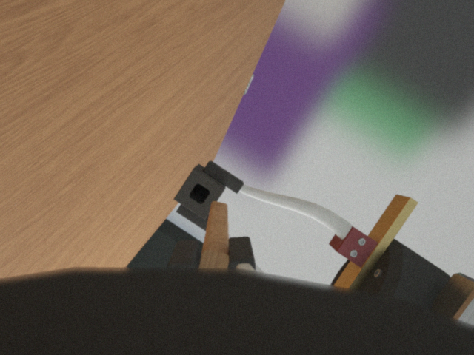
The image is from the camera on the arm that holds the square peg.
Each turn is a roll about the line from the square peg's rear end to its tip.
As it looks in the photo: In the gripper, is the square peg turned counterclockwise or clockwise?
Clockwise
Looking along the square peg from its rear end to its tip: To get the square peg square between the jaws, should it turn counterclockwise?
Yes
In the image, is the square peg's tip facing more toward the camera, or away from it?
Away
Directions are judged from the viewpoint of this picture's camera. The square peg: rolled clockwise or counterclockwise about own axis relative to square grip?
Clockwise
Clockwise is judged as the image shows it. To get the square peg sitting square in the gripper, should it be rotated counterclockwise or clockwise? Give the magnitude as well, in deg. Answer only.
Counterclockwise, 17 degrees
